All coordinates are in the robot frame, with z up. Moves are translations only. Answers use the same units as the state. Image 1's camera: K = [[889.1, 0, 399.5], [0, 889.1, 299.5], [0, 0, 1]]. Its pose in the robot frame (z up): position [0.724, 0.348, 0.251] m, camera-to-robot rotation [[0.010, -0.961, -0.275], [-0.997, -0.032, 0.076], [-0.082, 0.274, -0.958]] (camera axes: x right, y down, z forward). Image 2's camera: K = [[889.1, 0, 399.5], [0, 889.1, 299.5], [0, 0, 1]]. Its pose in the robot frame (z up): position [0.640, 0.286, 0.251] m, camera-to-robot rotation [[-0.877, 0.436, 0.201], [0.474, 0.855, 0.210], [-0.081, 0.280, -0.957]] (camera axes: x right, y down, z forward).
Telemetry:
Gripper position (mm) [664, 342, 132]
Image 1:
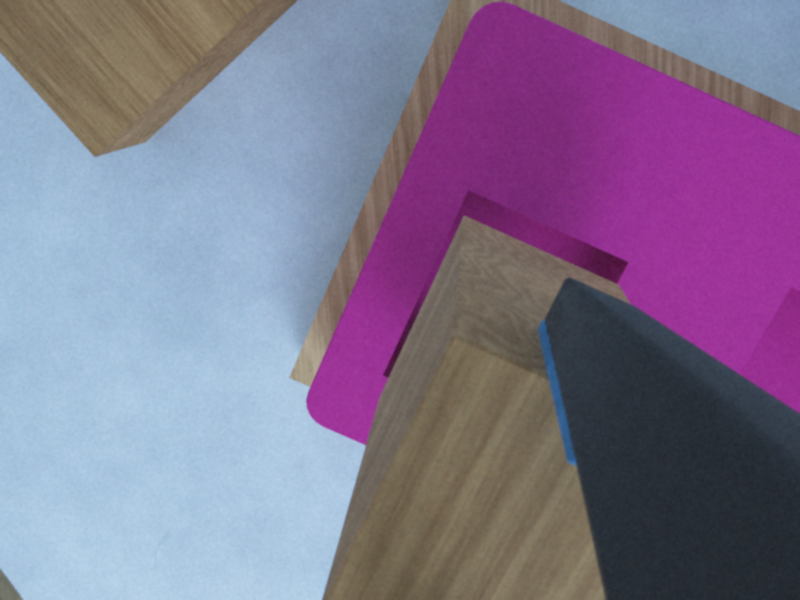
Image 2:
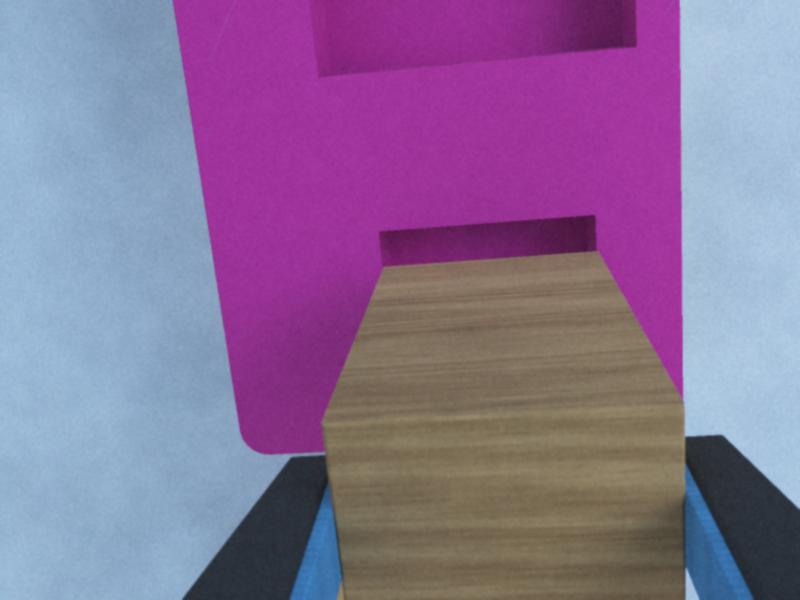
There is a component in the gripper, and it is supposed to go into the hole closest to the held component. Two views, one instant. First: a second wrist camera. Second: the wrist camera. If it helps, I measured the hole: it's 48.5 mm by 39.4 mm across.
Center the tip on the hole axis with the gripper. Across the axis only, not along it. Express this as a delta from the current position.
[0, -2, 0]
